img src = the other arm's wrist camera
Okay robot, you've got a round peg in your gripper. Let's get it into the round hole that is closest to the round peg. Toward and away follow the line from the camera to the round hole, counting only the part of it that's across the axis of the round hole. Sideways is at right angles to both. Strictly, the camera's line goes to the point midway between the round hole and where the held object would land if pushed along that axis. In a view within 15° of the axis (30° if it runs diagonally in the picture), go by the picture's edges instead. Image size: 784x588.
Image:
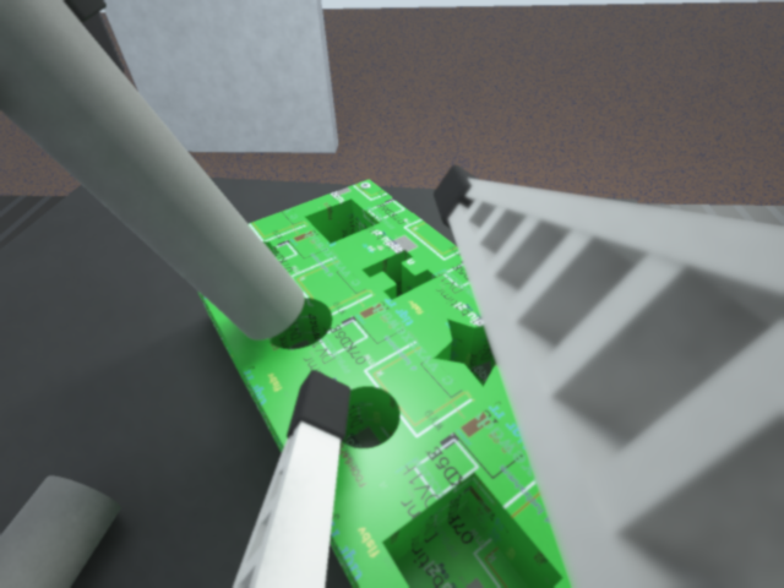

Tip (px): (273, 310)
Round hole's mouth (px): (298, 322)
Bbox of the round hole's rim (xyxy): [262, 297, 332, 349]
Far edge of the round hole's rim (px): (290, 299)
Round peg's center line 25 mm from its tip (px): (228, 262)
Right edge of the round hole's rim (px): (331, 312)
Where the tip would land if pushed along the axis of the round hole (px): (276, 320)
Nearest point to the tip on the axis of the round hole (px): (295, 311)
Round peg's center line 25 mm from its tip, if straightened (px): (256, 255)
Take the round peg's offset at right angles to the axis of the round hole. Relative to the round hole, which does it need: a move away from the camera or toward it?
toward
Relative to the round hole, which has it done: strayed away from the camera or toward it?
away
